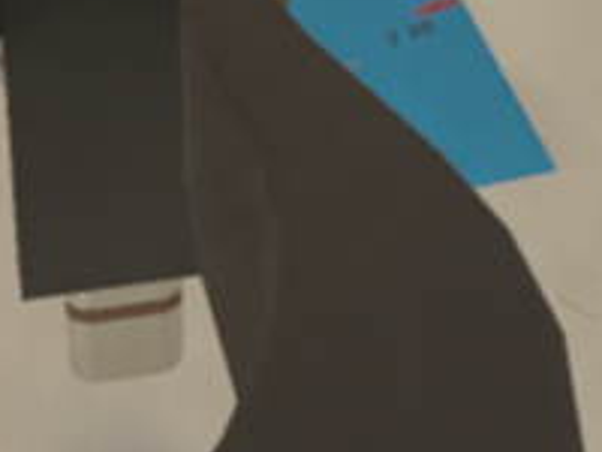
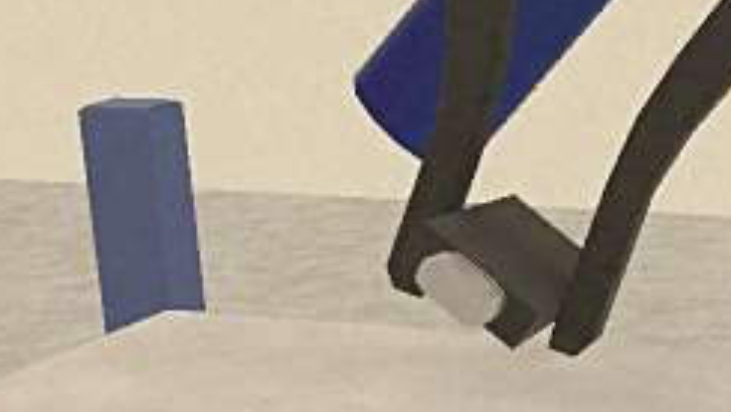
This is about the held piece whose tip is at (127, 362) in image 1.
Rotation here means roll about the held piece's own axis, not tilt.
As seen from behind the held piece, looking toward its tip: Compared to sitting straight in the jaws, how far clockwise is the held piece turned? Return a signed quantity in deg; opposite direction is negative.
-18

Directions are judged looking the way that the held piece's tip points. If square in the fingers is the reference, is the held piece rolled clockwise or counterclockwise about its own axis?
Counterclockwise
